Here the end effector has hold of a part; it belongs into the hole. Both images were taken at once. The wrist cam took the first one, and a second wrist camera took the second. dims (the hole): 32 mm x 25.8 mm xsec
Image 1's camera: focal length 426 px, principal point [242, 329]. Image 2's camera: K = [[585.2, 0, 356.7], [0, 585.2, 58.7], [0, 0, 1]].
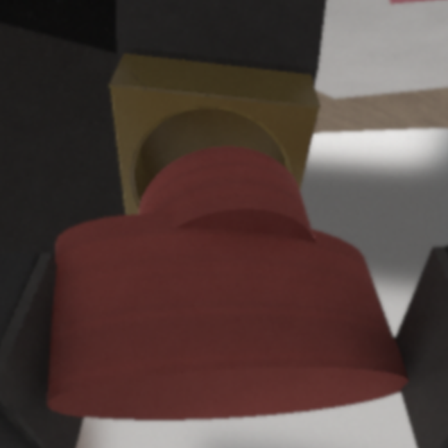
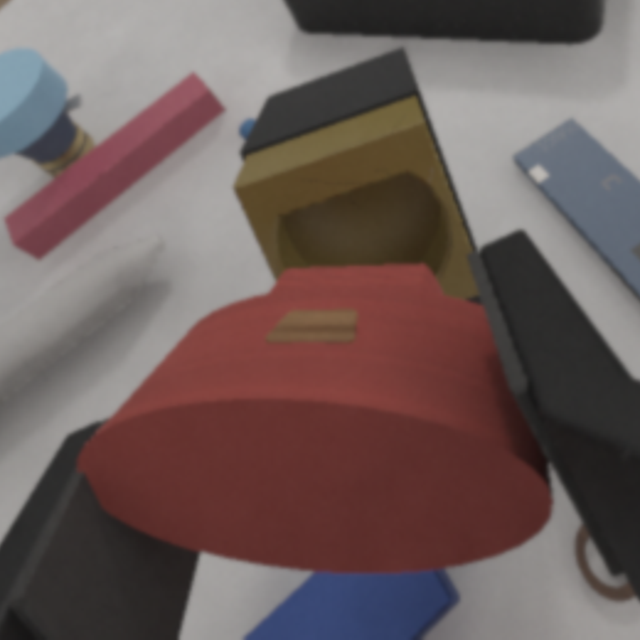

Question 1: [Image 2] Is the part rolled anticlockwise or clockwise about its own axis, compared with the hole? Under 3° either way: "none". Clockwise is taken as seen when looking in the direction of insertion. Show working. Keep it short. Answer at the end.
Across its leading end, its midline runs from [285, 312] to [445, 310]
Matched to the hole, that would run from [289, 328] to [441, 294]
So it's rolled about 12° clockwise
=> Clockwise
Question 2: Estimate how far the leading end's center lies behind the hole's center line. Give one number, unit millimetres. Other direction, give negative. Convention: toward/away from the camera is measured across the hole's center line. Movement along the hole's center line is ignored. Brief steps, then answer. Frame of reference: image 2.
Image 2: leading end at [362, 311], hole at [362, 241]
Image 1: leading end at [220, 211], hole at [212, 189]
Let g be the gap along the axis, d the offset away from image 2's camera, and s the offset to the right in image 2
s ≈ -0.1 mm
In image 2 it looks 11.0 mm out along the axis: 0.51 g + 0.86 d = 11.0
In image 1 it looks 3.6 mm out along the axis: 0.53 g - 0.8 d - 0.28 s = 3.6
Solving: g = 13.7 mm, d = 4.6 mm
=> 4.6
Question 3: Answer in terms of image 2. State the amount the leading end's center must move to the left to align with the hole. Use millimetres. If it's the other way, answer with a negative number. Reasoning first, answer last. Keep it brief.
Leading end at [362, 311], hole at [362, 241]
Gap along the axis ≈ 13.7 mm
Pushed straight in, it lands at [361, 264]
Its miss has a component of 0.8 px to the left
Scale that way ≈ 5.35 px/mm
Offset = 0.8 / 5.35 = 0.1 mm
=> -0.1
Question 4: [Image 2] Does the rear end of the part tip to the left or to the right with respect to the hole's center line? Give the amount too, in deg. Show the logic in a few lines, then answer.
Leading end at [362, 311]
30 mm back along its center line: [306, 448]
If it were straight, that would be at [364, 480]
The difference has a component of 57.8 px to the left
At about 8.67 px/mm, that's 57.8 / 8.67 = 6.7 mm
Its rear end leans asin(6.7 / 30) = 13° that way, so its leading end points to the right
=> 13° left
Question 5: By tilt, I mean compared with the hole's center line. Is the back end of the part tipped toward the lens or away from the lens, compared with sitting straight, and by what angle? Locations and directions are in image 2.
Toward the lens, 7°
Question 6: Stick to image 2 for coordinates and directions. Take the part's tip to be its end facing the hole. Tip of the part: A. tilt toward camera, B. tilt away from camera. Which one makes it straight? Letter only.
A
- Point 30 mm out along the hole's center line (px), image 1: [206, 292]
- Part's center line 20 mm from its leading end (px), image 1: [237, 304]
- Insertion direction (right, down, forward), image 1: [-0.01, -0.77, 0.64]
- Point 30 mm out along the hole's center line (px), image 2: [364, 359]
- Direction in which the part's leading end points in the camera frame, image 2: [0.22, -0.11, 0.97]
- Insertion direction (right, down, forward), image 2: [0.00, -0.23, 0.97]
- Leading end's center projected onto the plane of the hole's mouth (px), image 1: [221, 171]
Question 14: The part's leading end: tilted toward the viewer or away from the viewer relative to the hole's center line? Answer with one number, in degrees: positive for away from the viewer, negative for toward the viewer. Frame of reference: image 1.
-11
